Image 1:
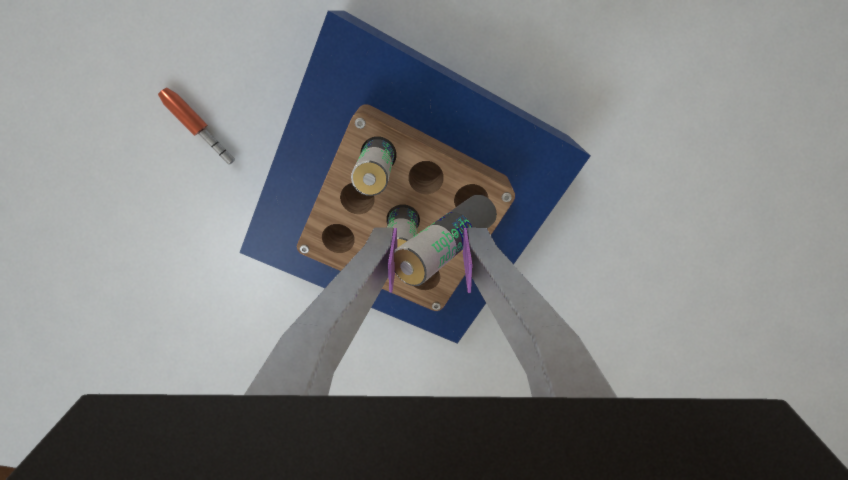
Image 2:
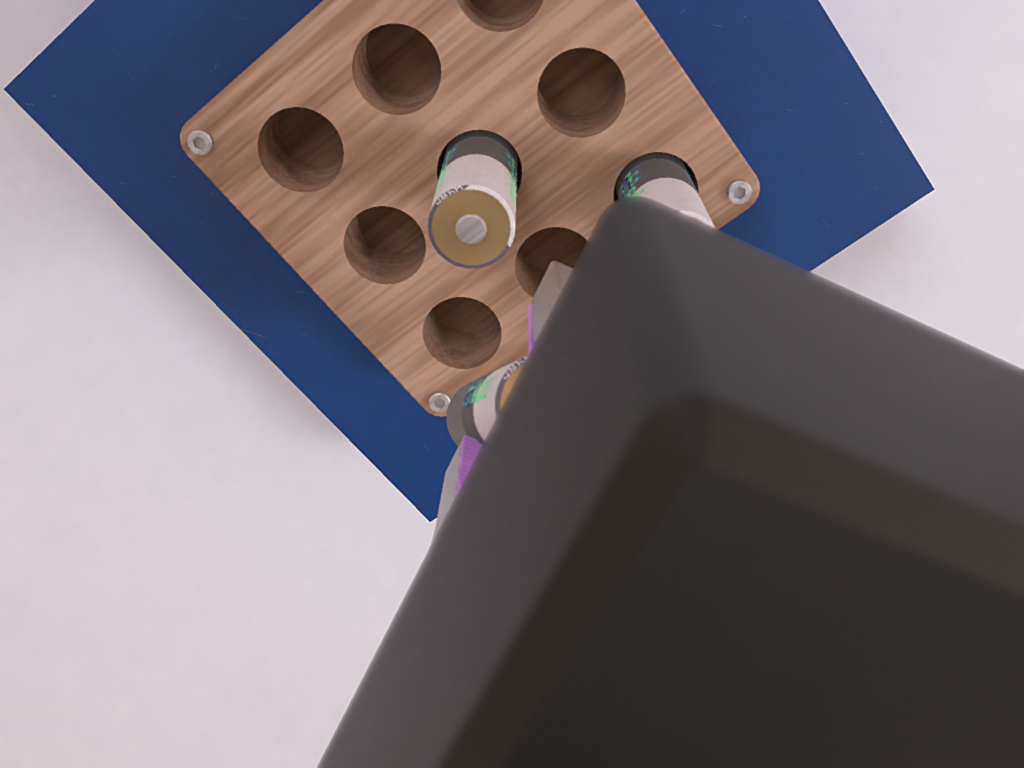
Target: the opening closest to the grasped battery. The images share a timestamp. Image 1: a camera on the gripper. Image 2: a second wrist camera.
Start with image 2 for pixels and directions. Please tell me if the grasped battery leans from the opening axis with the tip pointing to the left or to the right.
Left

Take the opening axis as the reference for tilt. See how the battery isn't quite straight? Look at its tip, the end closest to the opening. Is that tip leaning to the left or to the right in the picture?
Left

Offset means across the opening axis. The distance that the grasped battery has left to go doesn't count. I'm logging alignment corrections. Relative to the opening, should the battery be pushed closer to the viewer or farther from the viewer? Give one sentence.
It should be pushed closer to the viewer.

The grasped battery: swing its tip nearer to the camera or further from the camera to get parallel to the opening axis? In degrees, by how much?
32° nearer

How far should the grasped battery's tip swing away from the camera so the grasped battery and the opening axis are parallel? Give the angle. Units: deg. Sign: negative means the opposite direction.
-32
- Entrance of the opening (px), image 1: (471, 200)
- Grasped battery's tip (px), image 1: (481, 211)
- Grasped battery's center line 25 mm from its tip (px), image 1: (456, 229)
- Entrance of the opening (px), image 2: (462, 333)
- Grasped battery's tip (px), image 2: (484, 418)
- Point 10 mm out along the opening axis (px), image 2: (459, 349)
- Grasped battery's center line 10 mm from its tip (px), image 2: (492, 416)
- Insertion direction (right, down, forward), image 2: [0.01, -0.46, 0.89]
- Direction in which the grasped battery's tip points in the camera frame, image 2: [-0.19, 0.07, 0.98]
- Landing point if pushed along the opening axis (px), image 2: (489, 351)
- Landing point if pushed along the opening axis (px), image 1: (475, 186)
